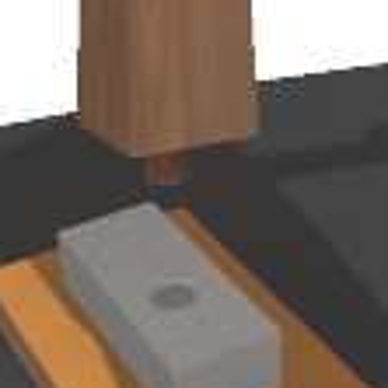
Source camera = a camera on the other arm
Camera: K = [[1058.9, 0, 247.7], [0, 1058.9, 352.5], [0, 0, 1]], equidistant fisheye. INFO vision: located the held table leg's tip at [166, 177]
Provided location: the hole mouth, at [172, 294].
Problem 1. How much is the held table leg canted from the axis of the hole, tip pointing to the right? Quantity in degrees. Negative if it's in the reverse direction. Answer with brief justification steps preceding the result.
Tip at [166, 177]
30 mm back along its center line: [164, 50]
If it were straight, that would be at [159, 57]
The difference has a component of 5.4 px to the right
At about 4.62 px/mm, that's 5.4 / 4.62 = 1.2 mm
Its top leans asin(1.2 / 30) = 2° that way, so its tip points to the left
So: -2
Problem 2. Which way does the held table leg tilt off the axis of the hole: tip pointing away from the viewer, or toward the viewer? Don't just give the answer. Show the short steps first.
If it were straight, the held table leg would be seen about 60° from end-on
It's seen about 69° from end-on
Its top leans 69 - 60 = 9° away from the viewer, so its tip points toward the viewer
So: Toward
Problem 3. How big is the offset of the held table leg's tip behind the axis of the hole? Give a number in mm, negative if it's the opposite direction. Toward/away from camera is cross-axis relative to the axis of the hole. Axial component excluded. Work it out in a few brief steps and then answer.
Tip at [166, 177], hole at [172, 294]
Gap along the axis ≈ 26.0 mm
Pushed straight in, it lands at [172, 269]
Its miss has a component of 24.8 px away from the viewer
Scale that way ≈ 2.45 px/mm
Offset = 24.8 / 2.45 = 10.1 mm
So: 10.1
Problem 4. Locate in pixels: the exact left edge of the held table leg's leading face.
[145, 177]
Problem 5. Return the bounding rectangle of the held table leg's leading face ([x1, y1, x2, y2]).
[145, 169, 187, 184]
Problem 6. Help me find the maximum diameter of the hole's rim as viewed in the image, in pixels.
44 px
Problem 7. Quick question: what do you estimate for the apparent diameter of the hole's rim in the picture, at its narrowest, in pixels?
26 px
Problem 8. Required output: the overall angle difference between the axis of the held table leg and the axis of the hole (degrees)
10°
